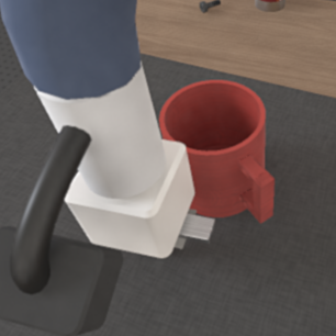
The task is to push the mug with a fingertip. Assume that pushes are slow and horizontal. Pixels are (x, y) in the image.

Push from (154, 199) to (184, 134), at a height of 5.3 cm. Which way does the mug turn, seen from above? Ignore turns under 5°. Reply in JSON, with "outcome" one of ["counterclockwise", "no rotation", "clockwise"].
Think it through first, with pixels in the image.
In the image, it goes mostly up.
The center of mass is at (221, 158). Projected to the push's height, it's at (219, 144).
The push's line passes left of the center of mass.
Pushing up, left of the center of mass, turns it clockwise.
Answer: {"outcome": "clockwise"}
